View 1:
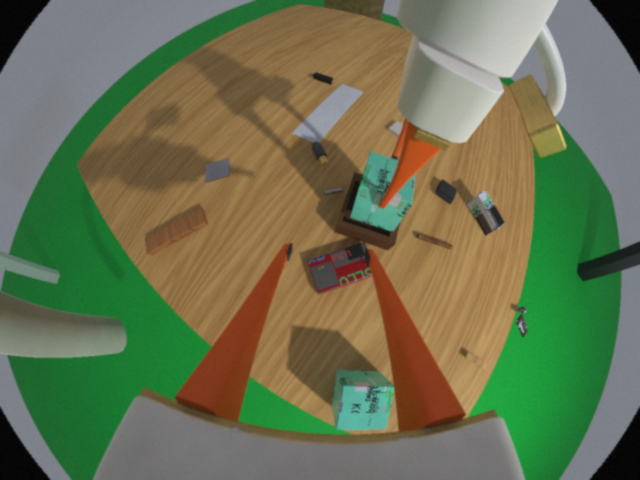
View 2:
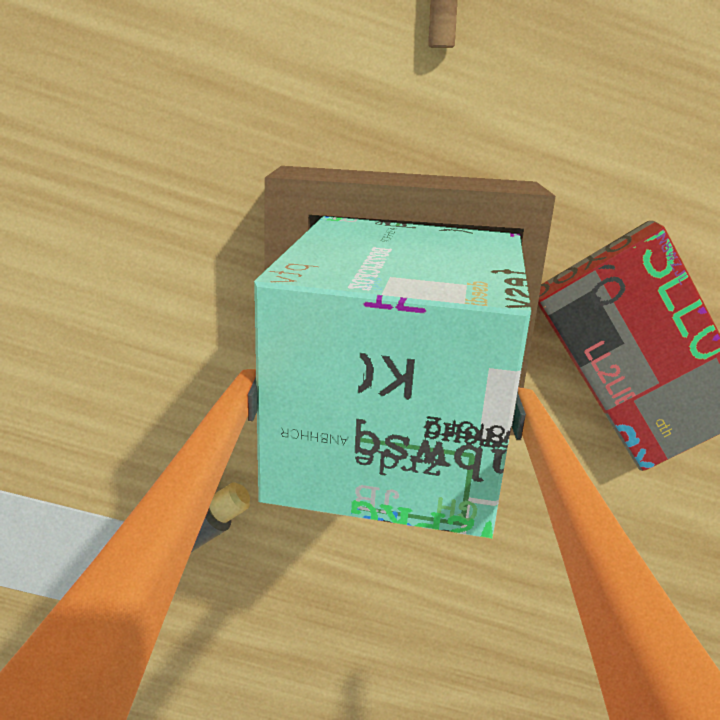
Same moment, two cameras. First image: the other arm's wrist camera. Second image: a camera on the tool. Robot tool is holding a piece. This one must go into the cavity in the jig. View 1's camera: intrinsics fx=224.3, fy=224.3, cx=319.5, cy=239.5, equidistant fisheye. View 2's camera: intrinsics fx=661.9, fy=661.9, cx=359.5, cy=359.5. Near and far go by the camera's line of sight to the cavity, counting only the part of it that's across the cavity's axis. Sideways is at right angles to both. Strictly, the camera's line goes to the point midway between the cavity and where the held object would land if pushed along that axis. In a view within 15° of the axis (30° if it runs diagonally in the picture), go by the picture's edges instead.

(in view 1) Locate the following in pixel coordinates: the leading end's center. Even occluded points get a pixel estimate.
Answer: (376, 207)
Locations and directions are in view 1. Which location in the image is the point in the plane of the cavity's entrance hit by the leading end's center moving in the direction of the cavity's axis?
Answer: (375, 209)
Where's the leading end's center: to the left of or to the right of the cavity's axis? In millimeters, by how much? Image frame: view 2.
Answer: Right, 1.5 mm
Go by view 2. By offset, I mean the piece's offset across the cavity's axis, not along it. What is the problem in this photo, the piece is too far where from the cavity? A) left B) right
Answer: B
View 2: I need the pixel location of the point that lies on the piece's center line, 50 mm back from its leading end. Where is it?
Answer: (387, 391)
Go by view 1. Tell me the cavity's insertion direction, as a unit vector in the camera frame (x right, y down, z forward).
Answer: [-0.02, 0.29, 0.96]
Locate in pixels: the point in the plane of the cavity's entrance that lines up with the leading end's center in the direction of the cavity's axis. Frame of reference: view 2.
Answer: (411, 309)
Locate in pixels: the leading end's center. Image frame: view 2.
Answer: (411, 316)
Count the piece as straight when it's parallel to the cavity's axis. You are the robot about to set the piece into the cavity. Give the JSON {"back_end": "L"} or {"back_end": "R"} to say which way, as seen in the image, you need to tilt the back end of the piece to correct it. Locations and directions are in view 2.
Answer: {"back_end": "R"}
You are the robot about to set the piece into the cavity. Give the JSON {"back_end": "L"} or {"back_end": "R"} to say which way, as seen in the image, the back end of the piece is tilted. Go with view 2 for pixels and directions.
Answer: {"back_end": "L"}
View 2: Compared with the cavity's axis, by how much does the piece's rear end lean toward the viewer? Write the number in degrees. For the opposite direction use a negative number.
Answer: -1
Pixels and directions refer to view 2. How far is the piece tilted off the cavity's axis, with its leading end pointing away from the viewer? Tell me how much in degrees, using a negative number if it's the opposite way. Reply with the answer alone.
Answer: -1
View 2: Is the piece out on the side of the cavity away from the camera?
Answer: No
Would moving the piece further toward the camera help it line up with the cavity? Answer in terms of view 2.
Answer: No
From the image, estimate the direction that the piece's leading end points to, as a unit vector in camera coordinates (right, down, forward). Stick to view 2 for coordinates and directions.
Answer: [0.18, -0.41, 0.89]
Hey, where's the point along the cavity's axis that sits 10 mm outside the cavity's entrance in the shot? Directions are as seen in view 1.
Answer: (373, 204)
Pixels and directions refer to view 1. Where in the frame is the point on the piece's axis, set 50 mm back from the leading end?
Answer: (387, 182)
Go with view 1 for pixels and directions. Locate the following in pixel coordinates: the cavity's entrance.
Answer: (372, 207)
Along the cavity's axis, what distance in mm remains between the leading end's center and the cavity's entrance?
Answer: 5.9 mm
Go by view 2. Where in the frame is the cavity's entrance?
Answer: (406, 323)
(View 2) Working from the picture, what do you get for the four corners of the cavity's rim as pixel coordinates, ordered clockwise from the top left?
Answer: (308, 214), (524, 228), (495, 420), (303, 406)
